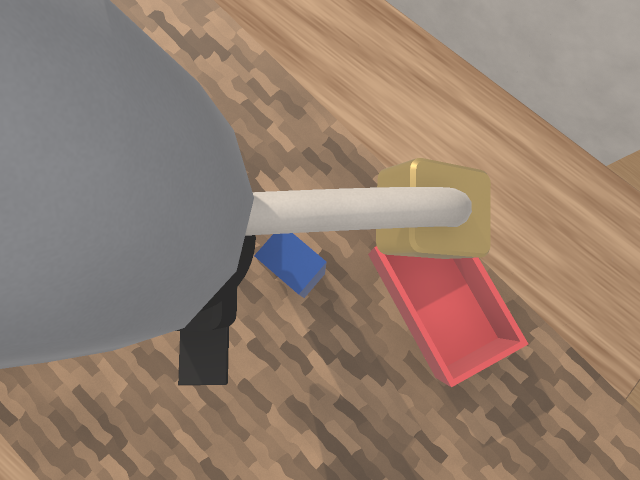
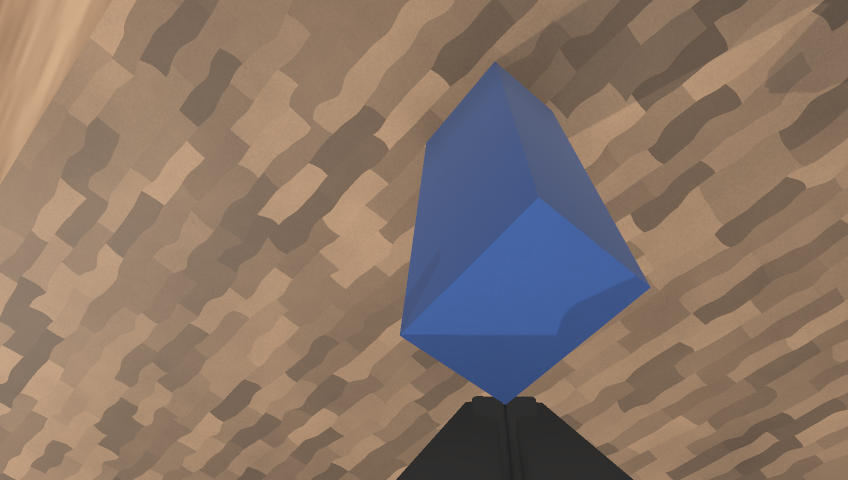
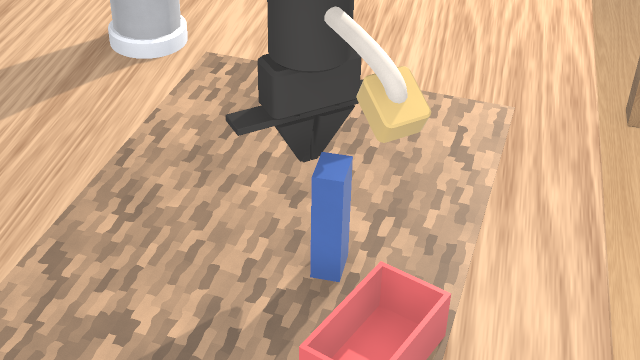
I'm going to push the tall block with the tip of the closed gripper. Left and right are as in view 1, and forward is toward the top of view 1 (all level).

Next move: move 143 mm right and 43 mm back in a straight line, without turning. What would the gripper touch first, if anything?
The tall block
